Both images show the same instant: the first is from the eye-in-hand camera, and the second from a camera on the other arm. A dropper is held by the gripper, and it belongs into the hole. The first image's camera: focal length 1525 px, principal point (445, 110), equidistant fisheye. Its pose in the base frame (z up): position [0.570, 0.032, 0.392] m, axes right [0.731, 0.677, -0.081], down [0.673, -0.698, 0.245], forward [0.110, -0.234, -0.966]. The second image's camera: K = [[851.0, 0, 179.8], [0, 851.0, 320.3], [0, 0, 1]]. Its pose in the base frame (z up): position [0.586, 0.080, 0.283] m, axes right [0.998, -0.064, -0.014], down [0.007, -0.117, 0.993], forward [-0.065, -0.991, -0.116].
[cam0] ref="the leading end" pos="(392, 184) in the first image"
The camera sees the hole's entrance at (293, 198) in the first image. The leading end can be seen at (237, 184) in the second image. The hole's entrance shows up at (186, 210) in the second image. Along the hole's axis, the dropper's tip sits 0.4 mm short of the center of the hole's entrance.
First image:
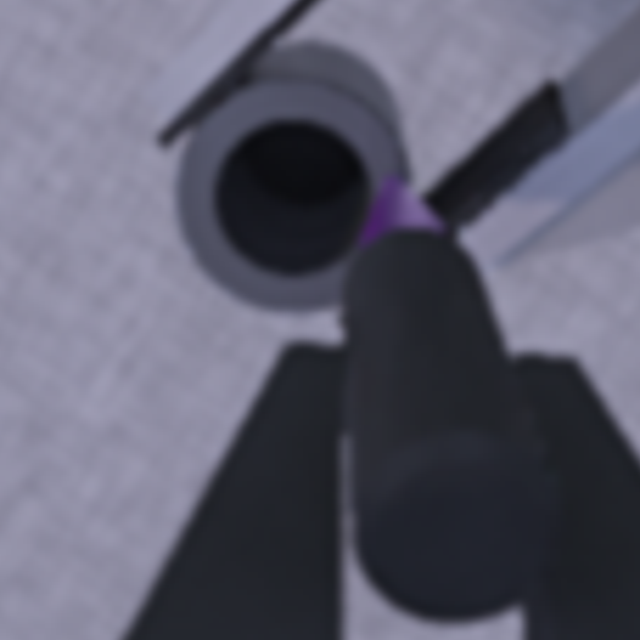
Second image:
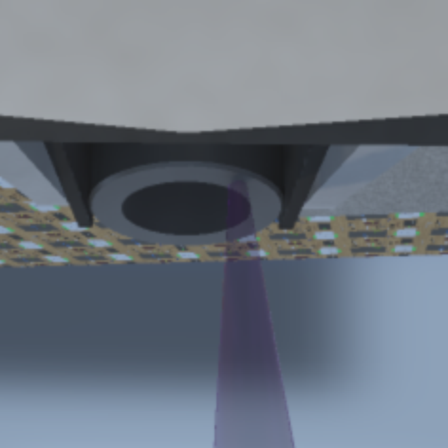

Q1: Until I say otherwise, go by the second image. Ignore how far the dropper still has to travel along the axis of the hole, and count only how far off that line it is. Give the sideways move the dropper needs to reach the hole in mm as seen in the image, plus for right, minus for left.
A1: -5.7 mm
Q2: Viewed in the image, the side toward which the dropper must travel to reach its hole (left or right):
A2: Left
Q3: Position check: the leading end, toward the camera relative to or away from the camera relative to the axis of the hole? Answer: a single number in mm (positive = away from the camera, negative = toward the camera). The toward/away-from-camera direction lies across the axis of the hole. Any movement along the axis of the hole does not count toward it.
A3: -7.4
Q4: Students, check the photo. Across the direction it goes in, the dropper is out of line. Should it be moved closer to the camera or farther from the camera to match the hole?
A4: Farther
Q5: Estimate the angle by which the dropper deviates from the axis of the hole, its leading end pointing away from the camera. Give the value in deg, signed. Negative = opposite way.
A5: -1
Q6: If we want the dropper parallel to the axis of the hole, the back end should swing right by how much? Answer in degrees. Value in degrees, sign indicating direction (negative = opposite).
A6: -2
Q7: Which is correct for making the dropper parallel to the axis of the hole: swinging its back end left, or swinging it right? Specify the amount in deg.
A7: Left, 2°
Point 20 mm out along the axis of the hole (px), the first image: (282, 245)
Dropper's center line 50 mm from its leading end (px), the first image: (426, 363)
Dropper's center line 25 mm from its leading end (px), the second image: (252, 417)
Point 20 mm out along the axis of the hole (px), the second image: (185, 380)
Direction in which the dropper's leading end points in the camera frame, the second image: [-0.04, -0.96, 0.28]
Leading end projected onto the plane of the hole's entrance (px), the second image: (237, 180)
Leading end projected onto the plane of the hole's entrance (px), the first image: (392, 183)
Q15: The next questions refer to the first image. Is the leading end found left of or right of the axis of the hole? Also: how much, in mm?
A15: Right, 9.3 mm
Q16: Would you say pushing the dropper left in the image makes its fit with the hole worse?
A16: No
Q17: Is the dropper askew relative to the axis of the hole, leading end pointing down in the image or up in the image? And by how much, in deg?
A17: Up, 2°
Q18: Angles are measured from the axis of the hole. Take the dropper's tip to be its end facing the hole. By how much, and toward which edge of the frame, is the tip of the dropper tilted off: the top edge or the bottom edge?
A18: 2° toward the top edge
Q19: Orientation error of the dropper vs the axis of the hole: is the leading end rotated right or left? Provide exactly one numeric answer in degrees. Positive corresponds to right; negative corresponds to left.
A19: -1
